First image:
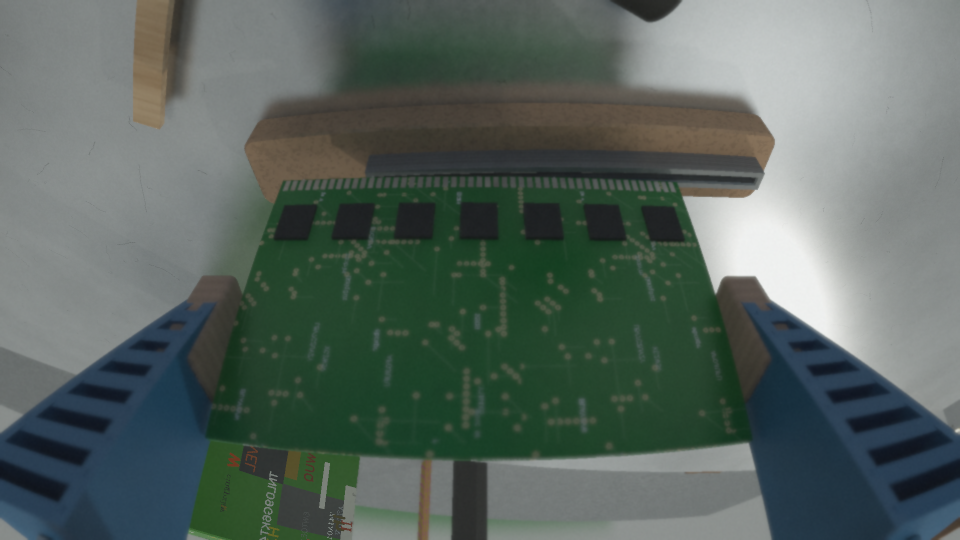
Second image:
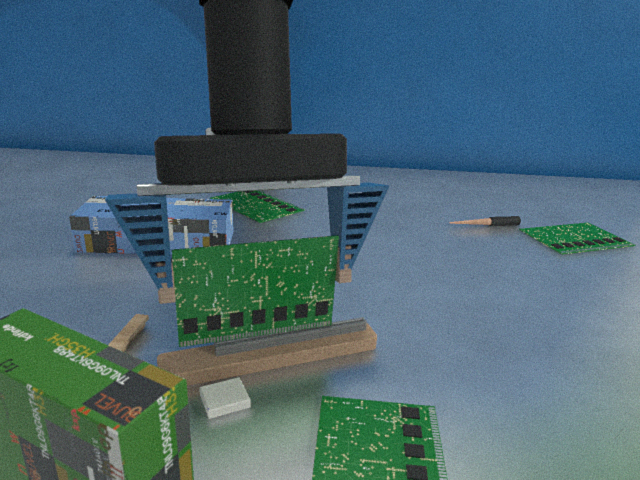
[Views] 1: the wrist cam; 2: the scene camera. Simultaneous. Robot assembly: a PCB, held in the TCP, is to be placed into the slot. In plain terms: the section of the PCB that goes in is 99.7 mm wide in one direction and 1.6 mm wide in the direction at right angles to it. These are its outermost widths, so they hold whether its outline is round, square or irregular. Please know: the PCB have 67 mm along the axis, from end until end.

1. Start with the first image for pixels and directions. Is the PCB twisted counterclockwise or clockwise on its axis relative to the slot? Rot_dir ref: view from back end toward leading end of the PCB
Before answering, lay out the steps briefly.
Across its leading end, its midline runs from [293, 181] to [666, 183]
Matched to the slot, that would run from [295, 186] to [668, 178]
So it's rolled about 2° clockwise
=> Clockwise
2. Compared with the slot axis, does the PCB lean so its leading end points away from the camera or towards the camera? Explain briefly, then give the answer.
Leading end at [480, 178]
50 mm back along its center line: [478, 369]
If it were straight, that would be at [478, 365]
The difference has a component of 4.5 px away from the camera
At about 2.7 px/mm, that's 4.5 / 2.7 = 1.7 mm
Its back end leans asin(1.7 / 50) = 2° that way, so its leading end points towards the camera
=> Towards
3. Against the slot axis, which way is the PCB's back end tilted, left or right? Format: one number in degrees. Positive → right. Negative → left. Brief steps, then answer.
Leading end at [480, 178]
50 mm back along its center line: [478, 369]
If it were straight, that would be at [478, 365]
The difference has a component of 0.8 px left
At about 5.57 px/mm, that's 0.8 / 5.57 = 0.1 mm
Its back end leans asin(0.1 / 50) = 0° that way
=> 0
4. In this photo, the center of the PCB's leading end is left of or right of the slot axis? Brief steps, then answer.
Leading end at [480, 178], slot at [576, 176]
Gap along the axis ≈ 1.2 mm
Pushed straight in, it lands at [480, 175]
Its miss has a component of 96.6 px left
Scale that way ≈ 4.1 px/mm
Offset = 96.6 / 4.1 = 23.6 mm
=> Left
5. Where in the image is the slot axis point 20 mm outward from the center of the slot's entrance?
[588, 236]
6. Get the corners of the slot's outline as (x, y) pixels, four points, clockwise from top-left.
[382, 177], [750, 178], [747, 184], [383, 183]
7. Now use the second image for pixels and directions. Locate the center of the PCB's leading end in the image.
[258, 335]
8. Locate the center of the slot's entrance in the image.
[294, 331]
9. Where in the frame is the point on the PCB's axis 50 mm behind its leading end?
[259, 267]
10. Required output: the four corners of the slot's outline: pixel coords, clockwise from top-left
[221, 342], [359, 319], [360, 321], [221, 344]
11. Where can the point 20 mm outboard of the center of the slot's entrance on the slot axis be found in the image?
[294, 305]
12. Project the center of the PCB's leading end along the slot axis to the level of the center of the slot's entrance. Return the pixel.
[258, 336]
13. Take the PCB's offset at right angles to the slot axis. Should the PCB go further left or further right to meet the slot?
right
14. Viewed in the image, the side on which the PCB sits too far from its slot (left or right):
Left
